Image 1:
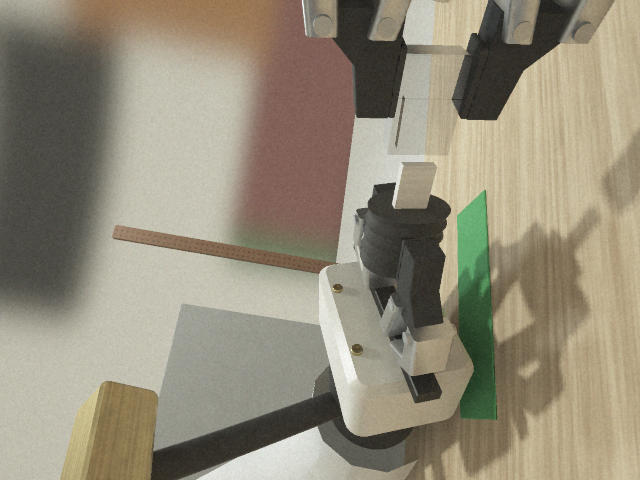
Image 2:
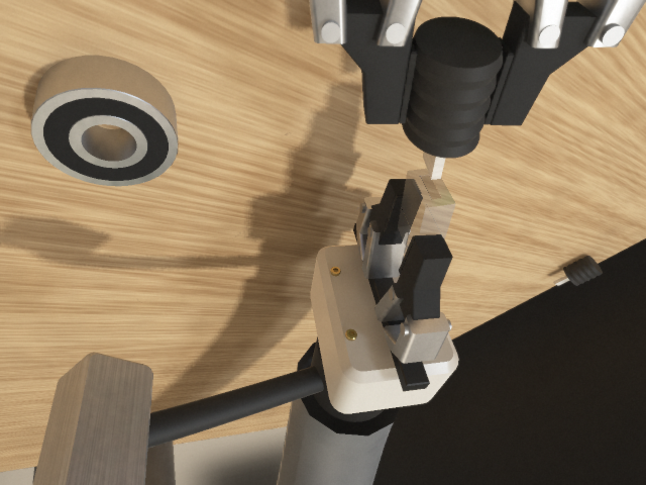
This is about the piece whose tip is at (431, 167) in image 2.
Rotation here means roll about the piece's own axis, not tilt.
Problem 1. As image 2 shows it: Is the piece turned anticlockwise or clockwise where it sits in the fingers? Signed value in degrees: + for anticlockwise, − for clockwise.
+4
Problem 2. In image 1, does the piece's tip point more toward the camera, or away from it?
Toward
